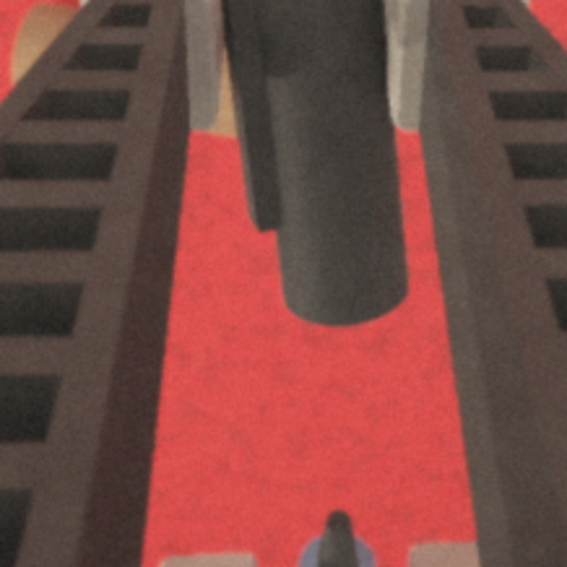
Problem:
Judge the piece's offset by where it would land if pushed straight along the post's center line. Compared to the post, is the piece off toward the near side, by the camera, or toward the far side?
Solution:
Toward the far side, 7.8 mm.
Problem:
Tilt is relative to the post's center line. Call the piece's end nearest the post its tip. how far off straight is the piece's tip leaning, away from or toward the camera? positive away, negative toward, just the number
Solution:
-11°
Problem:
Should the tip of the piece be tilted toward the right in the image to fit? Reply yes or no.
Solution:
no
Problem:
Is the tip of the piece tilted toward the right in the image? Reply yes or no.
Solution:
yes
